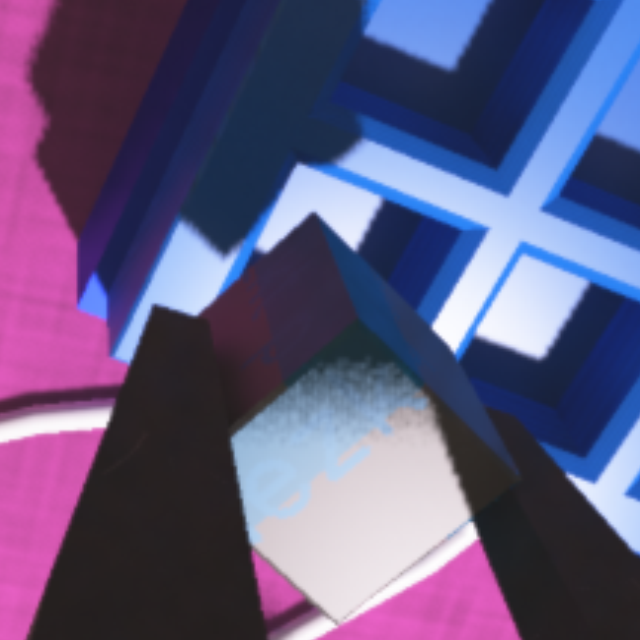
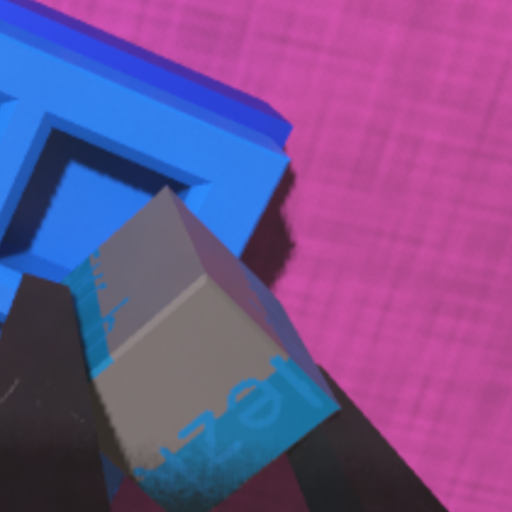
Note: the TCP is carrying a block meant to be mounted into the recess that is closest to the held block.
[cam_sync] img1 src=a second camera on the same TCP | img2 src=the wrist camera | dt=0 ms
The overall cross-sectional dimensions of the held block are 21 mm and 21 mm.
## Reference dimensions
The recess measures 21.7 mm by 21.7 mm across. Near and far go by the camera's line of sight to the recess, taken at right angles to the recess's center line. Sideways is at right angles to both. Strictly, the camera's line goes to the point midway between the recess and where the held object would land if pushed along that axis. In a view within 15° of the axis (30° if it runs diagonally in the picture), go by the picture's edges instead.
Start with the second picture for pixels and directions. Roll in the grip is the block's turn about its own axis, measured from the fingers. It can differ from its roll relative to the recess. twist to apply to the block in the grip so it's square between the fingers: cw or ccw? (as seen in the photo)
ccw
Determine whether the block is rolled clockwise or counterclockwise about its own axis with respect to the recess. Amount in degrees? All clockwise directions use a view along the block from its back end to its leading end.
22 degrees clockwise
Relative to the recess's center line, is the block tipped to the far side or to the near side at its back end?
Far side
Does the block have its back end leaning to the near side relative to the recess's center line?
No
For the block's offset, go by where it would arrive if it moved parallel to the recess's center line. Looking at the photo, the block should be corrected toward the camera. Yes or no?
Yes
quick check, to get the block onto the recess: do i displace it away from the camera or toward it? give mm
toward the camera, 4.8 mm
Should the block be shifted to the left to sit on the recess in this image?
Yes
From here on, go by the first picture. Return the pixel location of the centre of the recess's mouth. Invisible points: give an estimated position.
(341, 281)
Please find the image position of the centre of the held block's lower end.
(305, 344)
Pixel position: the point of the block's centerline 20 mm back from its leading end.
(331, 428)
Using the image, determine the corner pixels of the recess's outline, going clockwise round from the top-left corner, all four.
(300, 168), (467, 236), (379, 387), (219, 325)
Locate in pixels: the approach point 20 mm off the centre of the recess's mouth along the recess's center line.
(372, 357)
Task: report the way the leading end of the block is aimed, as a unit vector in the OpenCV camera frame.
[0.03, -0.37, 0.93]
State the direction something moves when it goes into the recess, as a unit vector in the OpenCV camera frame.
[0.01, -0.43, 0.90]
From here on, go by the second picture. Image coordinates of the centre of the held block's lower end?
(159, 297)
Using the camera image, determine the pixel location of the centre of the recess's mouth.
(90, 228)
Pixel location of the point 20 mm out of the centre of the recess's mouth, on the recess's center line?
(98, 269)
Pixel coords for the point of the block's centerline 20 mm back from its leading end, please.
(181, 366)
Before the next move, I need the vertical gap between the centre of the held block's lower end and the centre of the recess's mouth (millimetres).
22.4
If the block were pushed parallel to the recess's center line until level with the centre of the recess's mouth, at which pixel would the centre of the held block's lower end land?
(143, 248)
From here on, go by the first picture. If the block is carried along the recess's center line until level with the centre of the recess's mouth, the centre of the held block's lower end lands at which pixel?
(278, 259)
